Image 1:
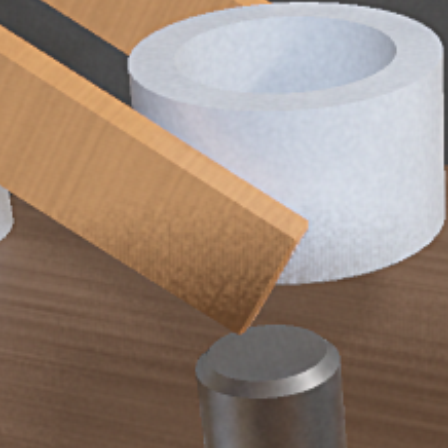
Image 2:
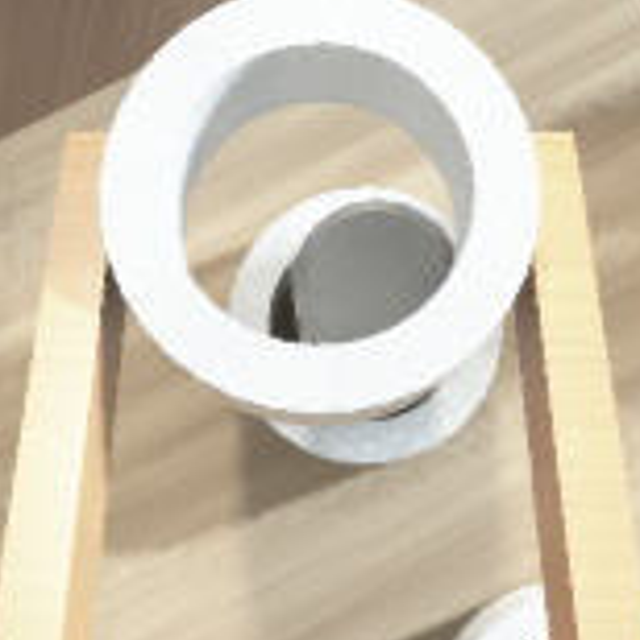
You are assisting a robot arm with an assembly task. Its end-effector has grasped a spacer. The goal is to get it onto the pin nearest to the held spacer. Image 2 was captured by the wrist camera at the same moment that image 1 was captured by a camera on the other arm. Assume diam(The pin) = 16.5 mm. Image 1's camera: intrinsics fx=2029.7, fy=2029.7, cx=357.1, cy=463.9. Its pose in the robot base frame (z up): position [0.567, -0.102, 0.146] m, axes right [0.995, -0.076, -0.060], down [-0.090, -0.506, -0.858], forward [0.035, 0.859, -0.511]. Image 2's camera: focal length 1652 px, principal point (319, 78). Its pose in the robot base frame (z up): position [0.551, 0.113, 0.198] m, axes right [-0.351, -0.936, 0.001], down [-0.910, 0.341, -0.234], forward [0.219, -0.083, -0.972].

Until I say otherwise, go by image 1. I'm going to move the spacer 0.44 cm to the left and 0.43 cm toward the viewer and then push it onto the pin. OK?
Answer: Yes. It's already straight, so go ahead.
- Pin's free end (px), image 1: (266, 352)
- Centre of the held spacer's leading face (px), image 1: (294, 219)
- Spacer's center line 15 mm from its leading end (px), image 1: (287, 91)
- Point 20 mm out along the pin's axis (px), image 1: (251, 188)
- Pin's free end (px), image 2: (378, 281)
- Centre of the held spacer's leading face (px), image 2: (319, 232)
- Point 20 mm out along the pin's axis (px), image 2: (386, 253)
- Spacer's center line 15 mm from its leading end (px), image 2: (319, 200)
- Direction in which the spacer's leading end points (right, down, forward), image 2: [0.00, 0.26, 0.97]
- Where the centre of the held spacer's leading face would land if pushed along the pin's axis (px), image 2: (319, 253)
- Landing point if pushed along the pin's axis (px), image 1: (303, 331)
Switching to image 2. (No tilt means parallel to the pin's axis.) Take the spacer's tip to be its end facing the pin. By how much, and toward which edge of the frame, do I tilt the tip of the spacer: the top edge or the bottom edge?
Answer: 2° toward the top edge
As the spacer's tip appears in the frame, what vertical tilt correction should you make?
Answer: Tip tilted up
